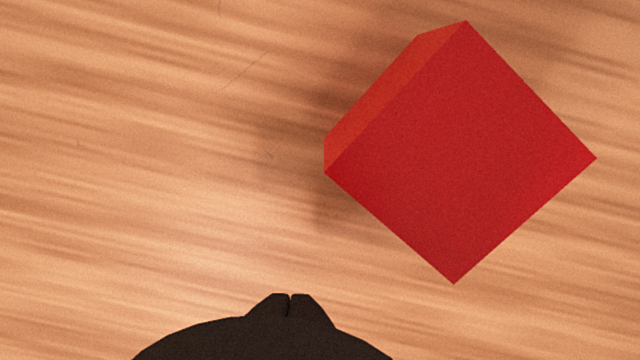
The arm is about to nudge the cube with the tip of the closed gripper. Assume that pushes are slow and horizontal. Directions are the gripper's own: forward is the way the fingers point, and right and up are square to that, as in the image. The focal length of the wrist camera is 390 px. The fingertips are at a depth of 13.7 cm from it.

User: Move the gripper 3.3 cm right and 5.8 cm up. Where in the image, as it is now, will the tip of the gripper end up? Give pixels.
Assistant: (396, 149)

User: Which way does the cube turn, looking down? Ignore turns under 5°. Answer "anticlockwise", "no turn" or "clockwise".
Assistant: clockwise

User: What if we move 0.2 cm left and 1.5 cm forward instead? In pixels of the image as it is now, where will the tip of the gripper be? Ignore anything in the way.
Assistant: (289, 284)

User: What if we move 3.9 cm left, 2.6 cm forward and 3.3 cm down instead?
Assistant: (207, 335)
